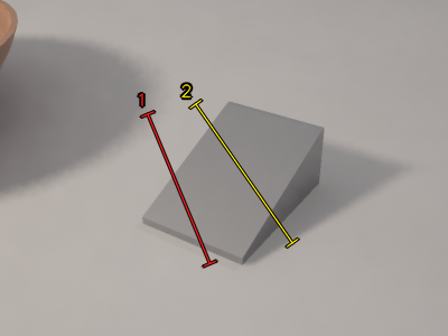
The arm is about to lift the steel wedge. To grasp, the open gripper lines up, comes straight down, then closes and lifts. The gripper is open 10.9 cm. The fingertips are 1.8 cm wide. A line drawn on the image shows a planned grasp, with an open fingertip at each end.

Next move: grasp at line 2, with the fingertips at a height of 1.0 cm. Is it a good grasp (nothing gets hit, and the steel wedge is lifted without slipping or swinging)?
No
